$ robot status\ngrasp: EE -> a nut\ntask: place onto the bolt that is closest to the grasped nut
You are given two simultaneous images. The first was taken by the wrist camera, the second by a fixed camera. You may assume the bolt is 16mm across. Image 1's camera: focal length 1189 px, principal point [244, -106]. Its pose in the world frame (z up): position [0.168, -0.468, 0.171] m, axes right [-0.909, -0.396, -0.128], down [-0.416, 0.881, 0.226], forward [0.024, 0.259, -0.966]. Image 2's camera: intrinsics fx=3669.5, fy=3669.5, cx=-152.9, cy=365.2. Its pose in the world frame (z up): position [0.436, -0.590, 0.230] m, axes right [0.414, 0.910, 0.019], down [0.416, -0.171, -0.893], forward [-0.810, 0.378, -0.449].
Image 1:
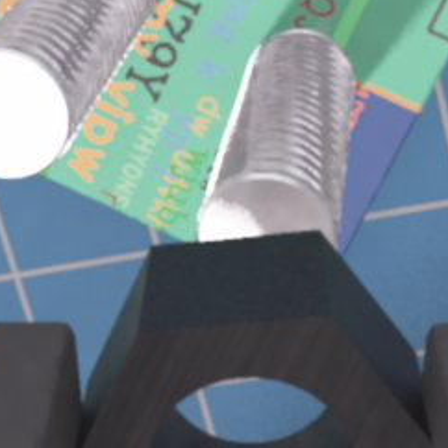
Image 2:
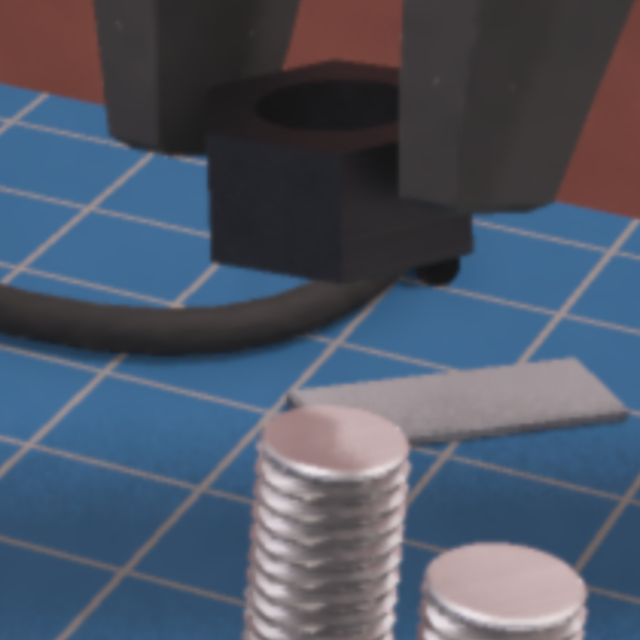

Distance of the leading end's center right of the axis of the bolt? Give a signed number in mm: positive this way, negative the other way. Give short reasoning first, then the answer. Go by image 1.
Leading end at [250, 364], bolt at [266, 239]
Gap along the axis ≈ 23.0 mm
Pushed straight on, it lands at [276, 235]
Its miss has a component of 9.7 px right
Scale that way ≈ 9.24 px/mm
Offset = 9.7 / 9.24 = 1.0 mm
Answer: 1.0
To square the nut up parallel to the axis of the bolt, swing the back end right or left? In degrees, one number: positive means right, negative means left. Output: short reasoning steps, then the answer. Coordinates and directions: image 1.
Leading end at [250, 364]
10 mm back along its center line: [250, 438]
If it were straight, that would be at [235, 438]
The difference has a component of 14.7 px right
At about 12.31 px/mm, that's 14.7 / 12.31 = 1.2 mm
Its back end leans asin(1.2 / 10) = 7° that way, so its leading end points left
Answer: -7
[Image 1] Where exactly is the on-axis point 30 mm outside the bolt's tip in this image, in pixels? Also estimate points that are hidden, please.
[226, 419]
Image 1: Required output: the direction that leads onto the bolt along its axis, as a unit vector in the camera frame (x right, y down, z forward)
[0.13, -0.23, 0.97]
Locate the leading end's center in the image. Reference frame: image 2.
[340, 233]
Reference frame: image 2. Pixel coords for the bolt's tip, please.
[334, 437]
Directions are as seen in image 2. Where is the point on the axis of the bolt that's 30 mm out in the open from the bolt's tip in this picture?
[358, 171]
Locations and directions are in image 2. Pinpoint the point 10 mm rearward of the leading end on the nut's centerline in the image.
[337, 139]
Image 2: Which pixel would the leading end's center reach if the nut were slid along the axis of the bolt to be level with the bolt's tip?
[322, 435]
